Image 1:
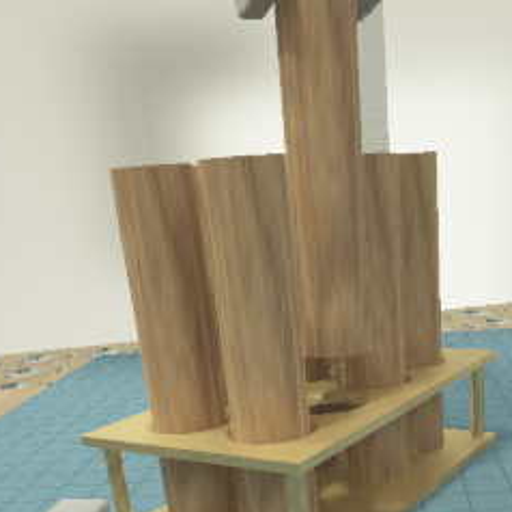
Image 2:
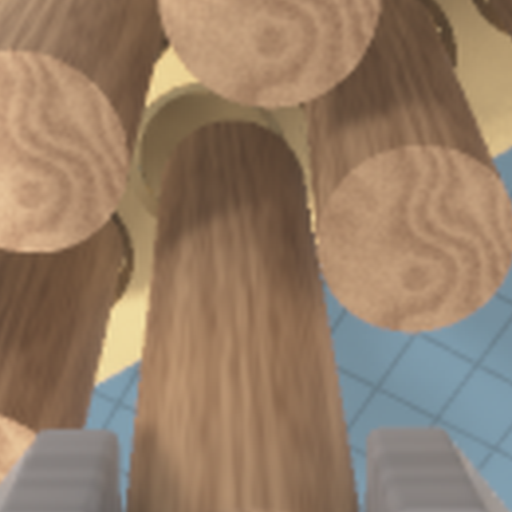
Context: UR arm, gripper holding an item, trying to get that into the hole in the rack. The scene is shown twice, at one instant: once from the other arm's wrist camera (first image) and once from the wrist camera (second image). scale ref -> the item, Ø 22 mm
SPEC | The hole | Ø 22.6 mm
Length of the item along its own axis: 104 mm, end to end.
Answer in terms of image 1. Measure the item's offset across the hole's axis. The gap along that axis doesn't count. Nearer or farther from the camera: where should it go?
nearer

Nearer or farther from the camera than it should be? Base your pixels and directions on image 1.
farther

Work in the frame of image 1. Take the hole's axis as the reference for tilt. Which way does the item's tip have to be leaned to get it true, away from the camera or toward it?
Away

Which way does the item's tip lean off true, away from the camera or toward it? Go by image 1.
Toward

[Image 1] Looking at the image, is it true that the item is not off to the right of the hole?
No

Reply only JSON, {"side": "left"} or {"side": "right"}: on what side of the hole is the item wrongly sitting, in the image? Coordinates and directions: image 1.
{"side": "right"}

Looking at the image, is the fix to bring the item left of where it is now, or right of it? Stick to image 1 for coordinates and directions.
The fix is to bring it left.
